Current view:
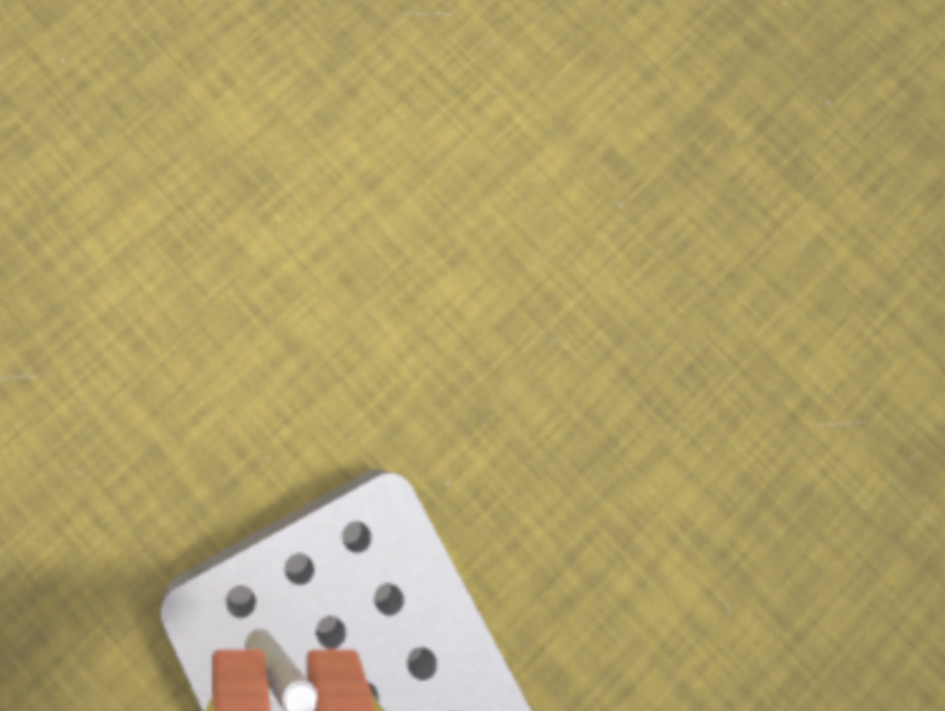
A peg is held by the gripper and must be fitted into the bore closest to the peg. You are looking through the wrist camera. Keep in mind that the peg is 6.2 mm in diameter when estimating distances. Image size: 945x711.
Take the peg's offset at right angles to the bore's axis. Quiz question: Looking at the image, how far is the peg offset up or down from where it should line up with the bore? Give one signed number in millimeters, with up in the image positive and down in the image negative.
-0.9 mm

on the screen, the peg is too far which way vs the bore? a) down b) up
a

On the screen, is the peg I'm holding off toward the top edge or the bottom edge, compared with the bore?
bottom

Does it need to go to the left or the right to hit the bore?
left

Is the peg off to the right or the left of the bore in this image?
The right

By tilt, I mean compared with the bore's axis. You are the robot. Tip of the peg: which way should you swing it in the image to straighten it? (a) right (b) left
a

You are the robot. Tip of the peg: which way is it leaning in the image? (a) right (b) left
b
